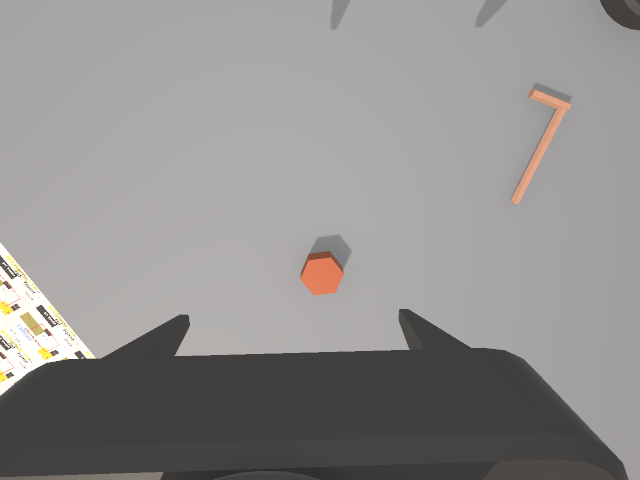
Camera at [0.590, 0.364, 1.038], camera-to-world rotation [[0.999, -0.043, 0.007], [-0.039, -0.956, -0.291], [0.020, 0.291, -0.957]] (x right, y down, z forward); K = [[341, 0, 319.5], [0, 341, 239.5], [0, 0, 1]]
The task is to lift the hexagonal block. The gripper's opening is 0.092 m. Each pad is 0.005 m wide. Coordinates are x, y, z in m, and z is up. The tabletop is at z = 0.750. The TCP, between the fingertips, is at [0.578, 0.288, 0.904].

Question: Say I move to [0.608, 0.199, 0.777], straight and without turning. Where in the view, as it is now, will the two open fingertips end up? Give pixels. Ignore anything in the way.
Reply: [289, 334] and [395, 331]

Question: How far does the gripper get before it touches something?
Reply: All the way
